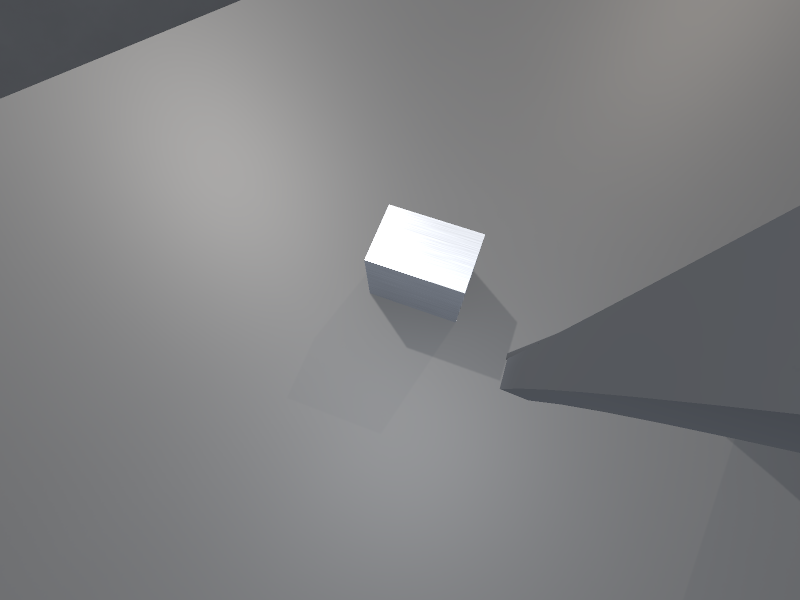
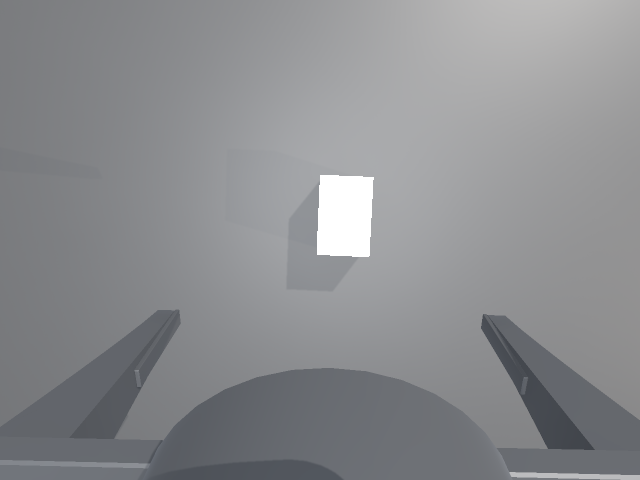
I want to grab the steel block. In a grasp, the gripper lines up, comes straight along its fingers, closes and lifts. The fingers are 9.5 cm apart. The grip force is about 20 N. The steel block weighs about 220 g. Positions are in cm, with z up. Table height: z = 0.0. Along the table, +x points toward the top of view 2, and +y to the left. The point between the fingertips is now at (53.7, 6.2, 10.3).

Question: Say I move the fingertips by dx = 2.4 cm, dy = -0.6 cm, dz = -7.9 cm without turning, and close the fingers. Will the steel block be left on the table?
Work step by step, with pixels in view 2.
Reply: Open fingertips: (245, 227) and (440, 229)
Their height above the table: 2.4 cm
Way in: clear.
The fingers overlap it by 0.8 cm from their tips.
Width at the pads: 2.4 cm
Once gripped, the pads press on it head-on.
Weight: about 220 g
Center of mass: (343, 215)
The pads can hold that.
Answer: No.

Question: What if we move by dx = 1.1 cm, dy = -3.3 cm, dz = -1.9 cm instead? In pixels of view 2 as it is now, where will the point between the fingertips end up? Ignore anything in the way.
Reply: (424, 273)

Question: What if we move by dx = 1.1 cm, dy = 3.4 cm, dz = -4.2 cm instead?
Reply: (247, 265)

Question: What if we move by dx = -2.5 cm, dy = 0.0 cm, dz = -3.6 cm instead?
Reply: (329, 357)

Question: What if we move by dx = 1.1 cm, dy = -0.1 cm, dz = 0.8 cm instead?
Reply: (333, 287)
